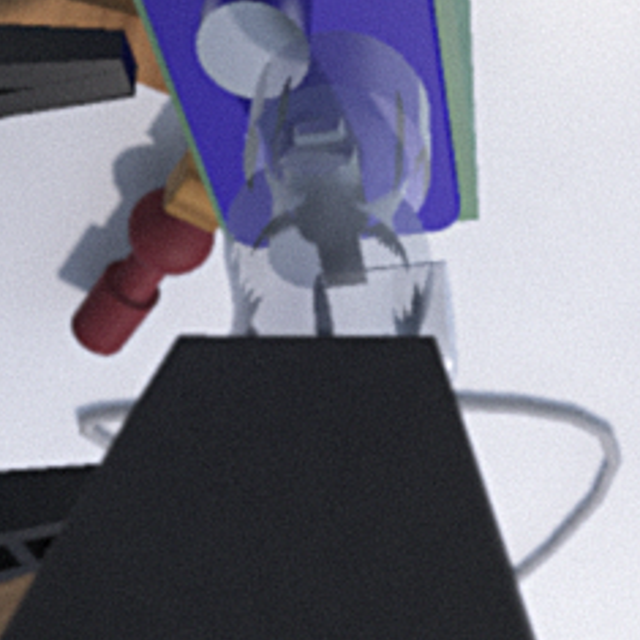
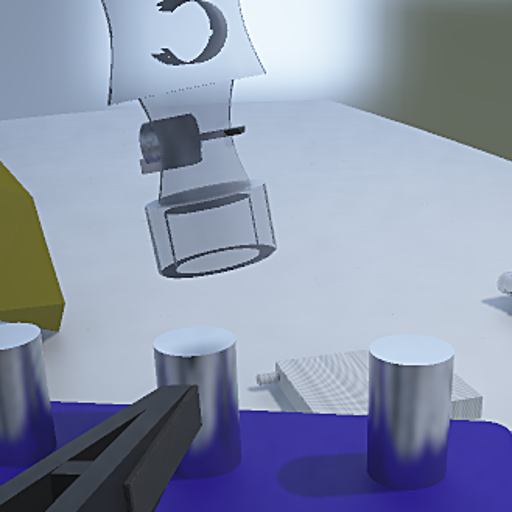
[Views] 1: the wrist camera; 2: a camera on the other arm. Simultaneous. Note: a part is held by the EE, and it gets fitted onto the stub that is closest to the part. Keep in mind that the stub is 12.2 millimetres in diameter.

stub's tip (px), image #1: [253, 52]
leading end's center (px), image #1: [341, 114]
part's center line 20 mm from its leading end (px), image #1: [333, 227]
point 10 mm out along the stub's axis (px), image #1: [247, 114]
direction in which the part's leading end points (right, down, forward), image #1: [-0.02, -0.77, 0.64]
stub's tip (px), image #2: [194, 340]
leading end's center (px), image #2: [217, 260]
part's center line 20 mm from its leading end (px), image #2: [193, 131]
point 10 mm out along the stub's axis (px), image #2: [190, 275]
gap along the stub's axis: 9 mm
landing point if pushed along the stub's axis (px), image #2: [220, 318]
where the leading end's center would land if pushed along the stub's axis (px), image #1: [343, 55]
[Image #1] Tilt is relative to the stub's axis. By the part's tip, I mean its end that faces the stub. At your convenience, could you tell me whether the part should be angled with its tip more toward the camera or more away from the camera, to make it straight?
Toward
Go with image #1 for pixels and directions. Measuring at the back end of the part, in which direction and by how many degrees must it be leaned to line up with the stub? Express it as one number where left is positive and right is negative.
-2°
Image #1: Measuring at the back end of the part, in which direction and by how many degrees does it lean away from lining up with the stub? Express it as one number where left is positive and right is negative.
+2°
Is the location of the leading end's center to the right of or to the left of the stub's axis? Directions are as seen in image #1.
right
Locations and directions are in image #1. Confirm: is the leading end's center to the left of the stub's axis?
no
